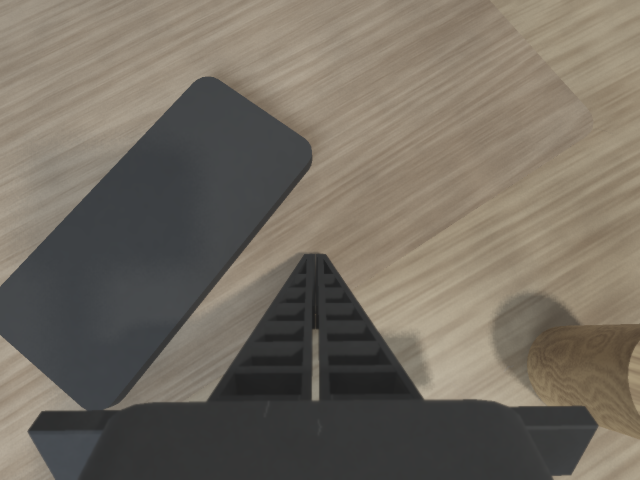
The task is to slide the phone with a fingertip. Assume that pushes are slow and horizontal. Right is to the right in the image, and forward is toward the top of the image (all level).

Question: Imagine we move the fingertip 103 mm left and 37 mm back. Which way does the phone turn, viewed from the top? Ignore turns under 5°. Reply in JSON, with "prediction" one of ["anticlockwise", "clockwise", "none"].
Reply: {"prediction": "clockwise"}

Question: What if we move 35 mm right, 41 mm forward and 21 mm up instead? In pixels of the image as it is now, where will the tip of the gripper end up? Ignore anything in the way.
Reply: (402, 154)

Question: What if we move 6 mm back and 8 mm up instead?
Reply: (315, 275)

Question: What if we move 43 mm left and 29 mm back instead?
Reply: (207, 335)
